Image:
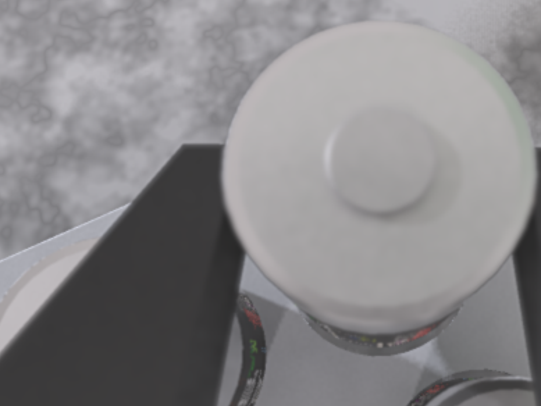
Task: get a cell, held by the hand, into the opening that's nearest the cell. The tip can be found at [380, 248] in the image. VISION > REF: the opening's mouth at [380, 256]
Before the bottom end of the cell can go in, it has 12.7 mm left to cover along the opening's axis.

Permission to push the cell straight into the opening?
Yes. It's lined up and straight, so guide it straight in.

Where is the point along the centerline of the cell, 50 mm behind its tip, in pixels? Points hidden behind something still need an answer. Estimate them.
[381, 185]

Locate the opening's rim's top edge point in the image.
[381, 164]

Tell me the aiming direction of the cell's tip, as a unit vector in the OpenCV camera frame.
[-0.06, 0.32, 0.94]

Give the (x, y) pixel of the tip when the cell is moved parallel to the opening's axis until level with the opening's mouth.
[380, 258]

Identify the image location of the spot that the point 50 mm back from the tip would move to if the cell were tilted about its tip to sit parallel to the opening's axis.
[380, 185]
